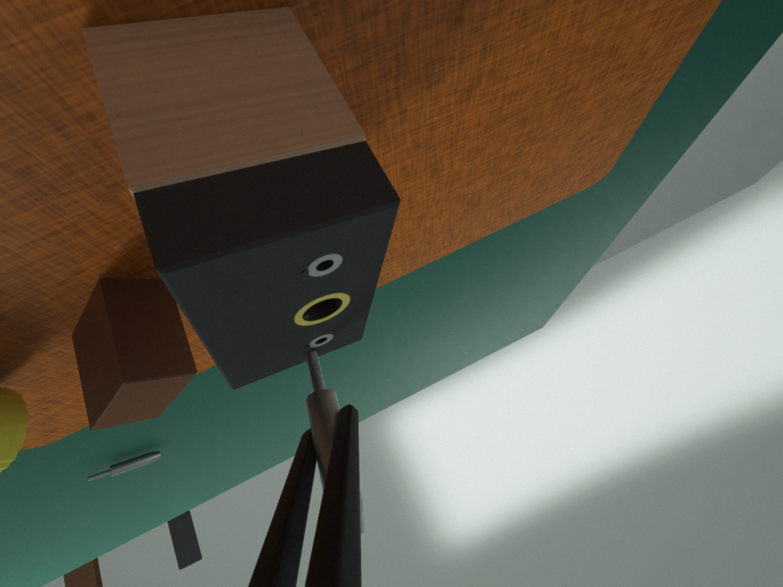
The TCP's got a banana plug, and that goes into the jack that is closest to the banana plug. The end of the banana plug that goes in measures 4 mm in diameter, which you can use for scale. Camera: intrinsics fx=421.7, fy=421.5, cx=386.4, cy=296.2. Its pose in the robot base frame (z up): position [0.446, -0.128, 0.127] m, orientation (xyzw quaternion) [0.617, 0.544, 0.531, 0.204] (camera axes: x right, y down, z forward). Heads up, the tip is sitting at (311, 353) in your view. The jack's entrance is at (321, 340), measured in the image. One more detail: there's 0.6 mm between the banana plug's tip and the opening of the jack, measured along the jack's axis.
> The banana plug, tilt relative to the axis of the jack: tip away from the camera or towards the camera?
away

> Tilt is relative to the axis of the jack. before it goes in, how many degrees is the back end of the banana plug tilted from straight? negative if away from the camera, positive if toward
+17.0°

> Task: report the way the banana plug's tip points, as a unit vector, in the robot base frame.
[0.27, 0.18, -0.95]

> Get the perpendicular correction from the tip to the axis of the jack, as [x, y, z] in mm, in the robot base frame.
[-6.8, 3.8, 0.0]

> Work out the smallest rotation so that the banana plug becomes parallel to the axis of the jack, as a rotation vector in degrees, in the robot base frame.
[-11, 16, 0]

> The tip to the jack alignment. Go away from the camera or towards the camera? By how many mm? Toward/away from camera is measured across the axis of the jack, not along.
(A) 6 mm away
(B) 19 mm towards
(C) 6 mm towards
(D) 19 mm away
C

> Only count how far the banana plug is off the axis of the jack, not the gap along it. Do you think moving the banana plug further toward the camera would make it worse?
No

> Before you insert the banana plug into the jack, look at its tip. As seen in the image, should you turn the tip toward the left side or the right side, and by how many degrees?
The left side, 8.1 degrees

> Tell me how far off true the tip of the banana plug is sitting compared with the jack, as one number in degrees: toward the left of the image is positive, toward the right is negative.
-8.1°

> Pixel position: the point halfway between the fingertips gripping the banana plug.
(330, 420)

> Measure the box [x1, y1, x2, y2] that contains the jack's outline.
[314, 337, 327, 344]

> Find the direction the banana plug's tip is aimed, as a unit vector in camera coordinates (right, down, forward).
[-0.29, -0.72, 0.63]

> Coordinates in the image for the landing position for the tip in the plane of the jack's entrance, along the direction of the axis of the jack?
(310, 351)

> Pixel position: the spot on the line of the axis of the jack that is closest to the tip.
(321, 342)
